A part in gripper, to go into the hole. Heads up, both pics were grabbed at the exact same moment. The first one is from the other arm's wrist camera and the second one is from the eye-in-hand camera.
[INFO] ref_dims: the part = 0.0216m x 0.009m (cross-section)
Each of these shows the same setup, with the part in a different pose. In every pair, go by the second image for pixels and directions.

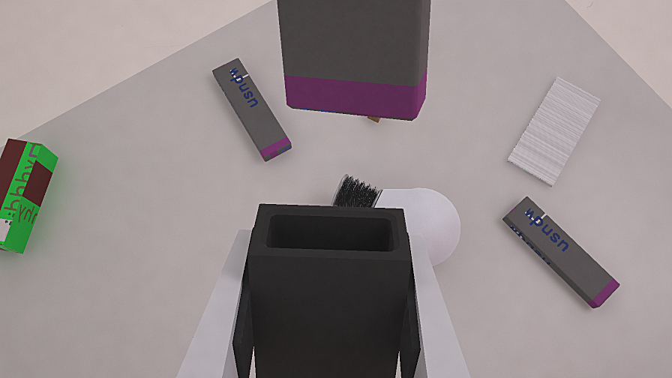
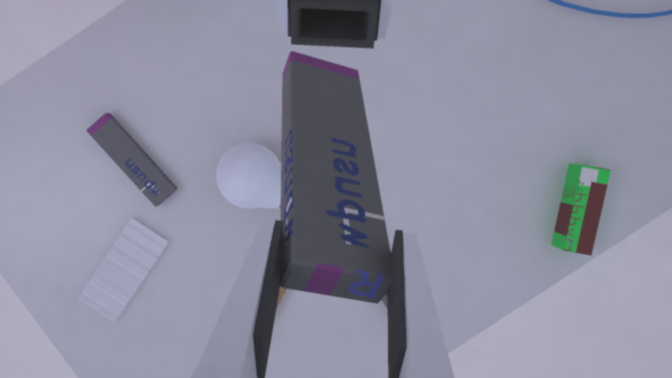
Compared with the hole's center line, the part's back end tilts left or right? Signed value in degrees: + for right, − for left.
4
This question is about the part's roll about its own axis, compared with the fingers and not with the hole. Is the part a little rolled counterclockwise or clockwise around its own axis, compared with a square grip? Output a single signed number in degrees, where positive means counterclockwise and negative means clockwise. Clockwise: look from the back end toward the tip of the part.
-17
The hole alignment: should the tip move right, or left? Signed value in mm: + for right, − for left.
4
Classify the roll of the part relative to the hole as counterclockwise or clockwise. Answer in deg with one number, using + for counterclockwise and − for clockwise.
-17
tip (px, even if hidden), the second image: (320, 71)
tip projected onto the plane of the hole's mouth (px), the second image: (322, 35)

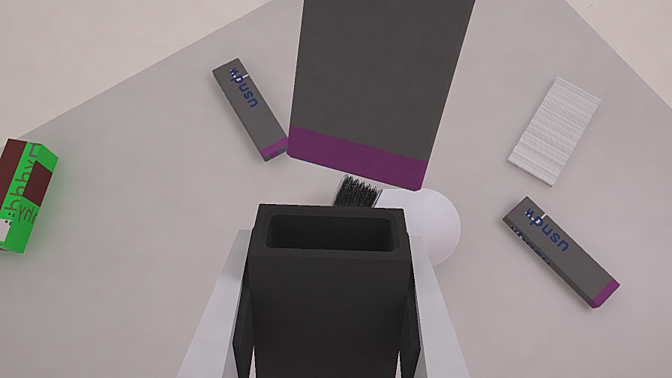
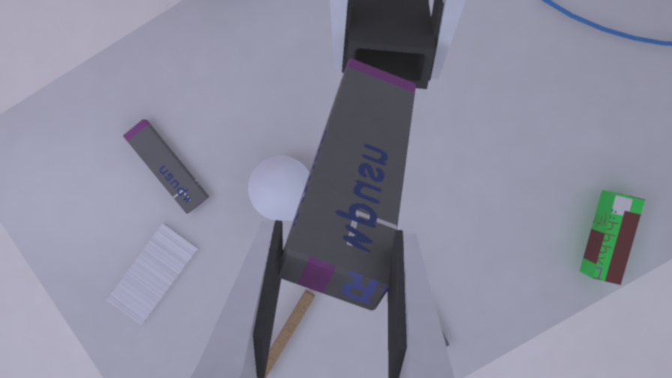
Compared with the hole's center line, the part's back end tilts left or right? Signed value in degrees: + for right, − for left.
-6
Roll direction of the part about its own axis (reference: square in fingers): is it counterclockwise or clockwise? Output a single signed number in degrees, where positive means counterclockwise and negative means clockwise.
-15
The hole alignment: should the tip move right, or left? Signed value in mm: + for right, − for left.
3
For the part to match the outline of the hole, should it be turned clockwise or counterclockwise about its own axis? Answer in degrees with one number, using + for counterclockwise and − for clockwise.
14
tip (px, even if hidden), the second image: (378, 82)
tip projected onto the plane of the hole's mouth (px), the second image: (378, 55)
